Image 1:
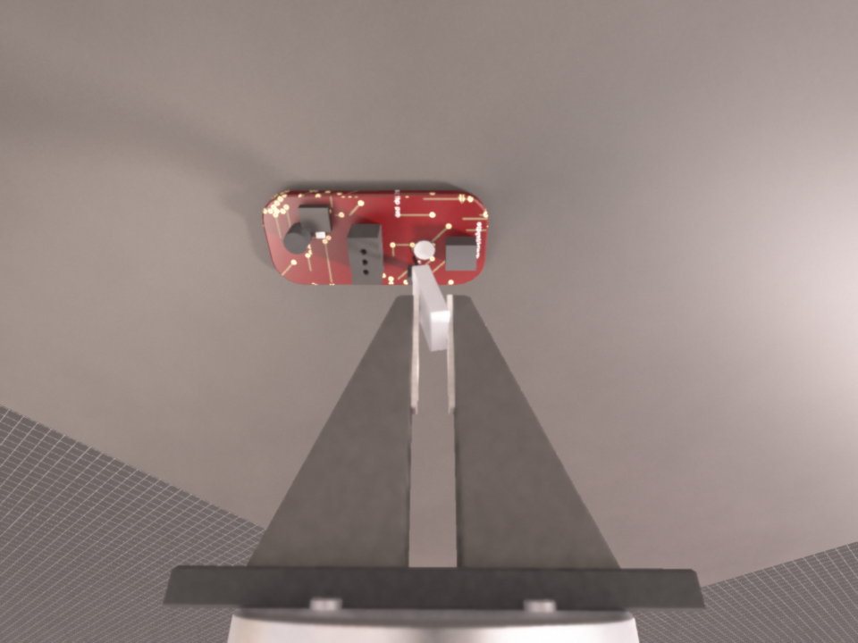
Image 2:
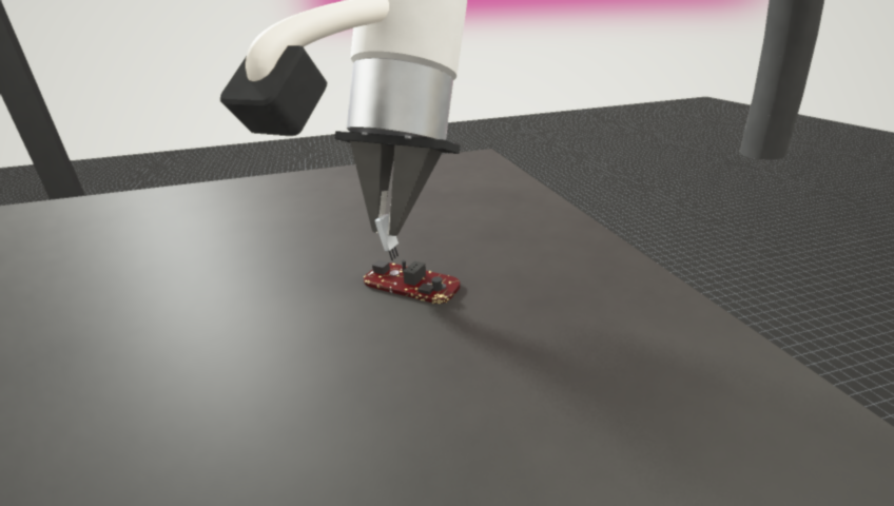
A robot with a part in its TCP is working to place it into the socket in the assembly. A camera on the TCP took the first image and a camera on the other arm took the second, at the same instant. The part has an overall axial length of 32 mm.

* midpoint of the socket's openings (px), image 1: (364, 262)
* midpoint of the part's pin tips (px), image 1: (414, 268)
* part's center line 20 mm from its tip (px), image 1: (429, 304)
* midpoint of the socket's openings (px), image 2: (414, 267)
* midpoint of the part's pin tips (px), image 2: (395, 258)
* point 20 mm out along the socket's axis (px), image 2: (412, 241)
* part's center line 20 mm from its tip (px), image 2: (387, 232)
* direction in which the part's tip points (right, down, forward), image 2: [0.24, 0.90, 0.37]
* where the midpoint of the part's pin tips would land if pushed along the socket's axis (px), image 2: (395, 263)
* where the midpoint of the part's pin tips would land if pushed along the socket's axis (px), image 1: (415, 261)

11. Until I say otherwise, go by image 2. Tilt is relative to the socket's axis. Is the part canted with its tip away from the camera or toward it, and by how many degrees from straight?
Tip toward the camera, 6.7°

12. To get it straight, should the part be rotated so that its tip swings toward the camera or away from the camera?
Away from the camera

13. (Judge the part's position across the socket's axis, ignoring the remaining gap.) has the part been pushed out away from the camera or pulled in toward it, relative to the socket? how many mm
pushed out away from the camera, 8.2 mm

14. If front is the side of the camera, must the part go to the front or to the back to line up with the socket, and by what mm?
To the front, 8.2 mm.

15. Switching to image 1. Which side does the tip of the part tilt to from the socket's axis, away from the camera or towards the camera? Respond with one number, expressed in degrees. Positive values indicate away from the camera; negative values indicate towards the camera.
+3.2

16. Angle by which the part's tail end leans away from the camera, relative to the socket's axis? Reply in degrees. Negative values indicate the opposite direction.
-3.2
